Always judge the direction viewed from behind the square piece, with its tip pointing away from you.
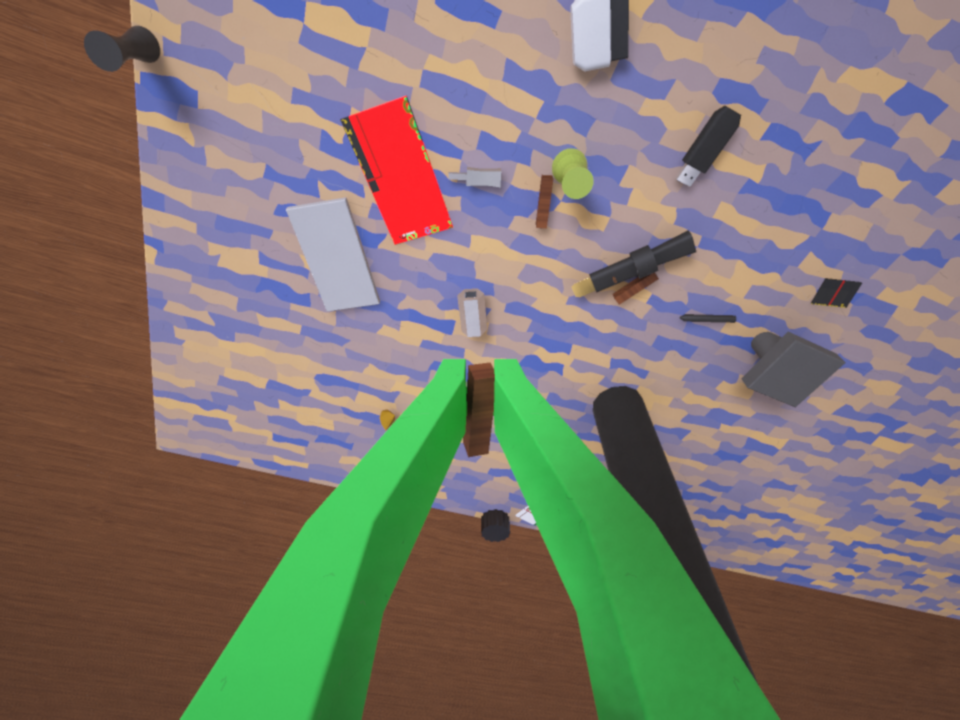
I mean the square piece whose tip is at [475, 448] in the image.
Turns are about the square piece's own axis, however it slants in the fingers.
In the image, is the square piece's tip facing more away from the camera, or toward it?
Away
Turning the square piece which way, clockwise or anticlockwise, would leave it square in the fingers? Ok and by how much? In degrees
Clockwise, 16 degrees
